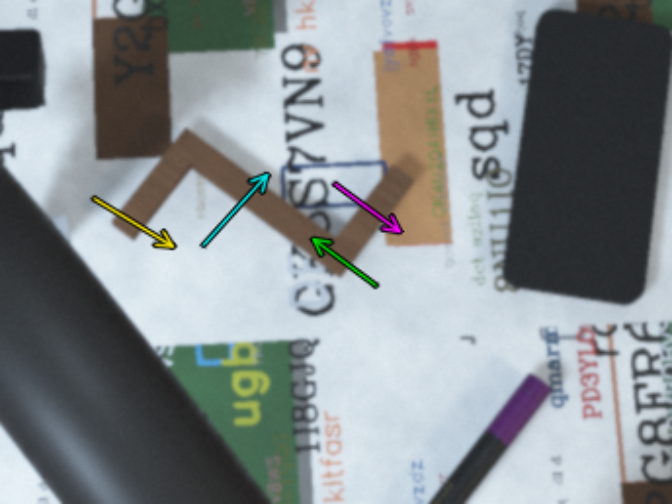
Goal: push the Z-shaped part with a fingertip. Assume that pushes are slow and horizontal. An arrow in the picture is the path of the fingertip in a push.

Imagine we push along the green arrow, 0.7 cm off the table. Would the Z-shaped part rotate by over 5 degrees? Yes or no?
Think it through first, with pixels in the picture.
The push goes from [375, 285] to [313, 239].
In the picture, it goes mostly left.
The center of mass is at [262, 202].
The push's line passes through the center of mass.
Pushing left, through the center of mass, slides it with almost no turn.
Answer: No
